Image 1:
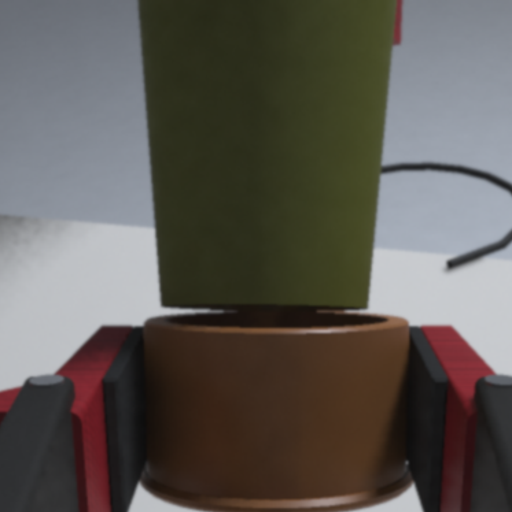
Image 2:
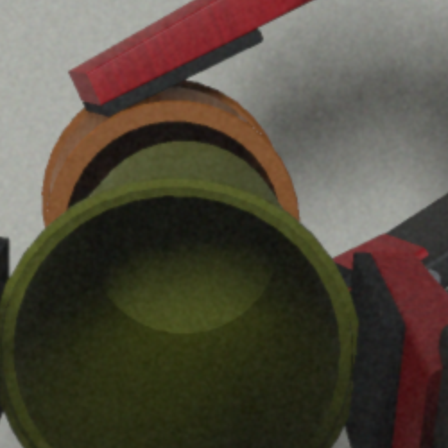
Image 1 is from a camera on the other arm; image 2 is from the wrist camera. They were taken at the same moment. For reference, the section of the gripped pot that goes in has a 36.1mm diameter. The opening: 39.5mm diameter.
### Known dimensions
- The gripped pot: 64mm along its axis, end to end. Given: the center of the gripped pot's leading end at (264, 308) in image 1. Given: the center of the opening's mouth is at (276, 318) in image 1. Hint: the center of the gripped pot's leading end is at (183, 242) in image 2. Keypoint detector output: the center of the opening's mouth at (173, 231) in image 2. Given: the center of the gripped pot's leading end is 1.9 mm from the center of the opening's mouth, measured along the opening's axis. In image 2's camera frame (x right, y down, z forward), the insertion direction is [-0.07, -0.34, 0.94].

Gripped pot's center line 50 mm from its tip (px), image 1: (267, 15)
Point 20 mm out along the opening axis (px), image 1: (276, 203)
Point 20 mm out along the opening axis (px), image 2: (182, 256)
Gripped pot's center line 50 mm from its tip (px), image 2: (178, 329)
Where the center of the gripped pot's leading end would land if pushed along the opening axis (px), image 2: (182, 239)
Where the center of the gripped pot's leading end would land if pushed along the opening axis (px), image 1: (264, 319)
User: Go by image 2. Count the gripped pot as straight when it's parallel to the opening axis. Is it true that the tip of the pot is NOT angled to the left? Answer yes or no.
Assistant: yes
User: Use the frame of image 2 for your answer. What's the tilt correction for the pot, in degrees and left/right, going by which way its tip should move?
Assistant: 6° left
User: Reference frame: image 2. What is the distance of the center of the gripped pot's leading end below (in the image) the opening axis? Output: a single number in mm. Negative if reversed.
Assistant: 2
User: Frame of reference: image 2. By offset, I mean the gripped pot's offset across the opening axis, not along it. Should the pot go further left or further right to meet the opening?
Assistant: left
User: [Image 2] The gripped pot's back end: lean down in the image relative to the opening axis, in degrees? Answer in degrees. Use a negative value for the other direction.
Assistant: 2
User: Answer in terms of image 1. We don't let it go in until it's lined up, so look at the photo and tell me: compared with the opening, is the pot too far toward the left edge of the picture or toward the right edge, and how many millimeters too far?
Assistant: Toward the left edge, 2 mm
